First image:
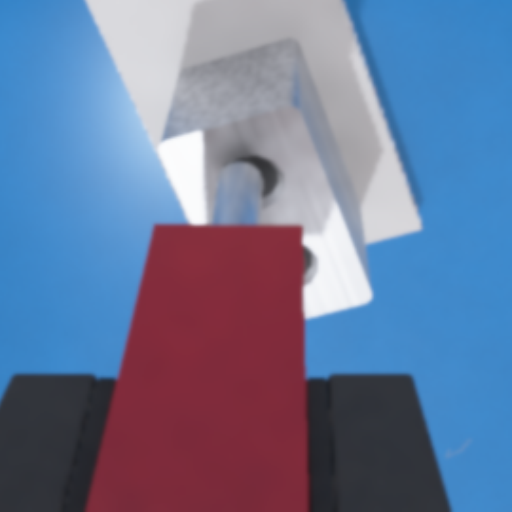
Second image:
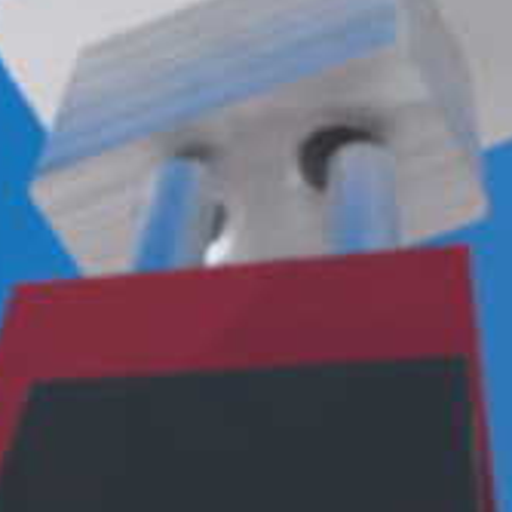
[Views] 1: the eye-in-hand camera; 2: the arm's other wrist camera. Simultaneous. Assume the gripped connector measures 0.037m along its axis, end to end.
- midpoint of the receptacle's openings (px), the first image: (269, 225)
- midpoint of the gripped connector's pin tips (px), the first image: (241, 226)
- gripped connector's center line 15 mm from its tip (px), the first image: (228, 366)
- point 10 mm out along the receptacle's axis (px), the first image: (266, 309)
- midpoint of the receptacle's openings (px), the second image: (260, 199)
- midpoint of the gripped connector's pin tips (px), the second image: (272, 179)
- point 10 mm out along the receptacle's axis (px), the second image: (245, 337)
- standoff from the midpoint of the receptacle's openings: 1 mm
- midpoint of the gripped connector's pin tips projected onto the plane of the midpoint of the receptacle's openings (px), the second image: (274, 162)
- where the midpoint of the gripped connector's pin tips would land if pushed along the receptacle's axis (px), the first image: (242, 215)

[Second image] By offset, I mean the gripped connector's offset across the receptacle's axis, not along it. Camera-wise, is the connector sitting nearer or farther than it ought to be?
nearer

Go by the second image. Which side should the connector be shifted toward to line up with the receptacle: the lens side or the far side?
the far side

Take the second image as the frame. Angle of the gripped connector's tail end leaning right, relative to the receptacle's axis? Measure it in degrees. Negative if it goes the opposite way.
0

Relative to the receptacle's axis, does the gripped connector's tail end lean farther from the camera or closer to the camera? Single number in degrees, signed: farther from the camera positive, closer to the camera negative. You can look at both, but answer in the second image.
0

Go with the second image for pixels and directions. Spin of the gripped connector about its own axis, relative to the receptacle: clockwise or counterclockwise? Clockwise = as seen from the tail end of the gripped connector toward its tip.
clockwise

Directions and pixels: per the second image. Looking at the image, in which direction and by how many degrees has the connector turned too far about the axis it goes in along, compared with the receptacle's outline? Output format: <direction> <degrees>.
clockwise 19
